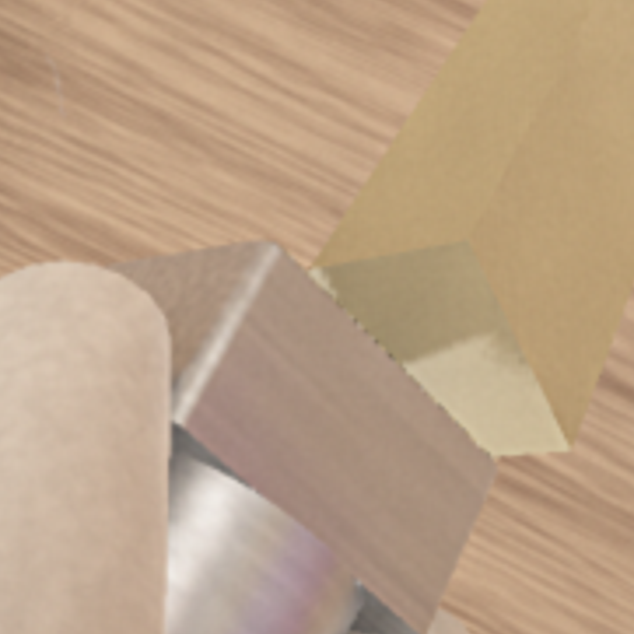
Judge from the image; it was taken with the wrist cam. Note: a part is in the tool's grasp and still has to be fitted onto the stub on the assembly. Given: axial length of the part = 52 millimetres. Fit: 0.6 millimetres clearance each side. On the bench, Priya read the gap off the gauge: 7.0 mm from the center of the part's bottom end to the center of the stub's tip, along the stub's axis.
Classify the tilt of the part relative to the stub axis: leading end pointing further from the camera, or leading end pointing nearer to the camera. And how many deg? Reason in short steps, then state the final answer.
Leading end at (299, 362)
10 mm back along its center line: (208, 532)
If it were straight, that would be at (214, 500)
The difference has a component of 40.2 px further from the camera
At about 12.72 px/mm, that's 40.2 / 12.72 = 3.2 mm
Its back end leans asin(3.2 / 10) = 19° that way, so its leading end points nearer to the camera
Answer: 19° nearer
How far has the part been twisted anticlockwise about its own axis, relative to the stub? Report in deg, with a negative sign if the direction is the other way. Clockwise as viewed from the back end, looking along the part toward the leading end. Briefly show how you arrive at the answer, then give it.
Across its leading end, its midline runs from (179, 248) to (407, 465)
Matched to the stub, that would run from (194, 246) to (391, 464)
So it's rolled about 7° anticlockwise
Answer: +7
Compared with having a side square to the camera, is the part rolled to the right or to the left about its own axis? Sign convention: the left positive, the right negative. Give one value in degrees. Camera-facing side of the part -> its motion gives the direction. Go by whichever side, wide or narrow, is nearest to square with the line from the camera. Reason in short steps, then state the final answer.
Across its leading end, its midline runs from (179, 248) to (407, 465)
Square to the camera, that would run from (140, 277) to (462, 450)
So it's rolled about 34° to the right
Answer: -34
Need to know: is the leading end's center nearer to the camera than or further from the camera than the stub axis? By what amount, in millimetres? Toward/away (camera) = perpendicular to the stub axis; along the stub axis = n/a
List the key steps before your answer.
Leading end at (299, 362), stub at (438, 359)
Gap along the axis ≈ 7.0 mm
Pushed straight on, it lands at (349, 281)
Its miss has a component of 25.1 px nearer to the camera
Scale that way ≈ 13.32 px/mm
Offset = 25.1 / 13.32 = 1.9 mm
Answer: 1.9 mm nearer
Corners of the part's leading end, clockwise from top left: (99, 261), (273, 232), (509, 468), (319, 462)
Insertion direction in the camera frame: [0.44, -0.57, 0.69]
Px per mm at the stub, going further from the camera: 13.2
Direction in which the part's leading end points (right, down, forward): [0.46, -0.77, 0.44]
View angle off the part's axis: 66°
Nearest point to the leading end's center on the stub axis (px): (394, 446)
